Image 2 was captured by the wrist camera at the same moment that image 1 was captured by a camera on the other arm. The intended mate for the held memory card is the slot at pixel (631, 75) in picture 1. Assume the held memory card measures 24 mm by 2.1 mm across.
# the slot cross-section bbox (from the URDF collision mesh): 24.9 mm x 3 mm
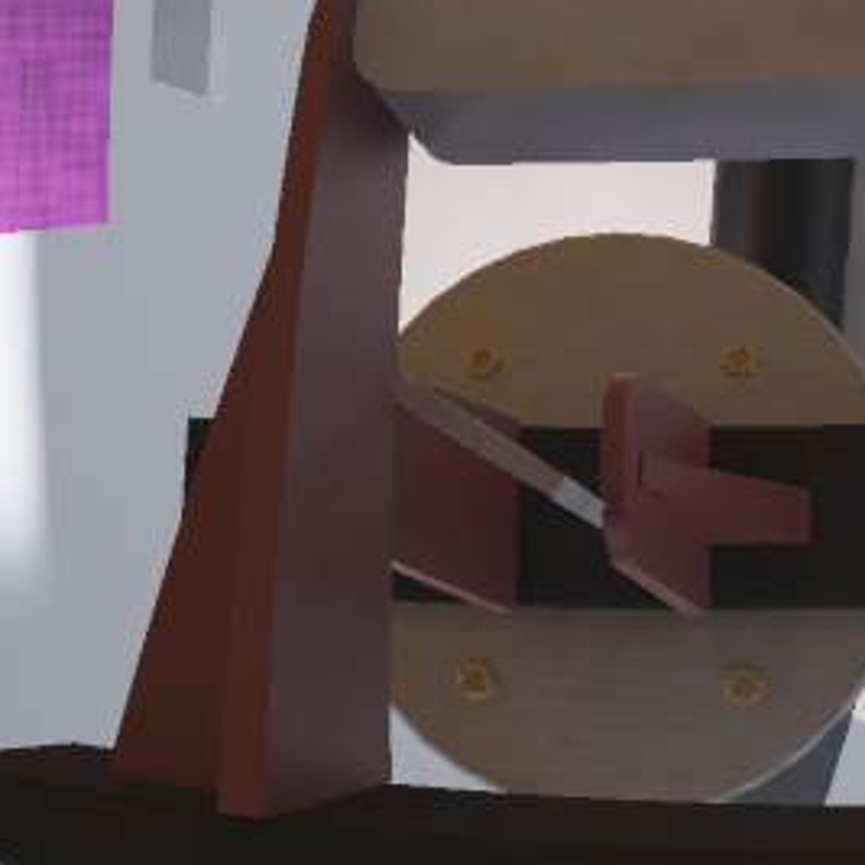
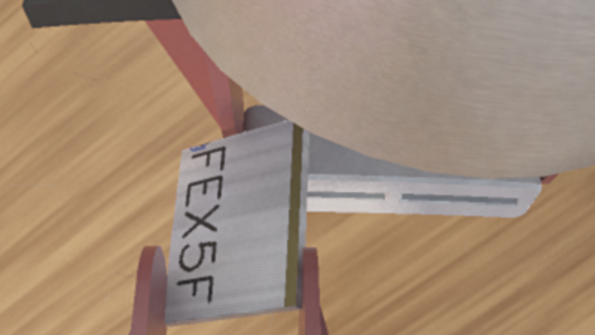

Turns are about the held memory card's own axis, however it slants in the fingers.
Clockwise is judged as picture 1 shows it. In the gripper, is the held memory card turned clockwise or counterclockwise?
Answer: Clockwise
